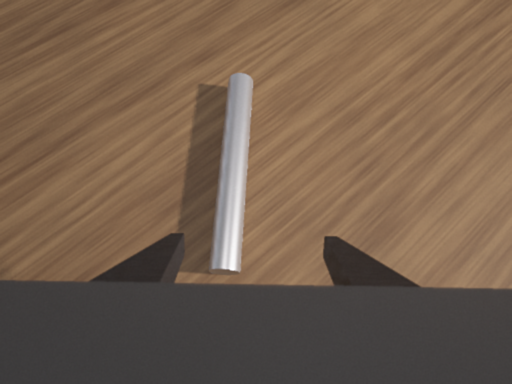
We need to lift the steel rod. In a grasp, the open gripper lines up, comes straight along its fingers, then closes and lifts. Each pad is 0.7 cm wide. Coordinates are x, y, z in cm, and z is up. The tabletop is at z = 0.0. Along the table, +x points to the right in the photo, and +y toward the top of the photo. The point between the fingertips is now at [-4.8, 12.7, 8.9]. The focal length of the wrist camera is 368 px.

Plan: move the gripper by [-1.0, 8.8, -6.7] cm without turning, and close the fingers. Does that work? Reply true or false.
false

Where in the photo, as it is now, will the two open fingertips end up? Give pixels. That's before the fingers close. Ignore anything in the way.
[195, 128] and [271, 130]

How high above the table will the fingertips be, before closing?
2.2 cm
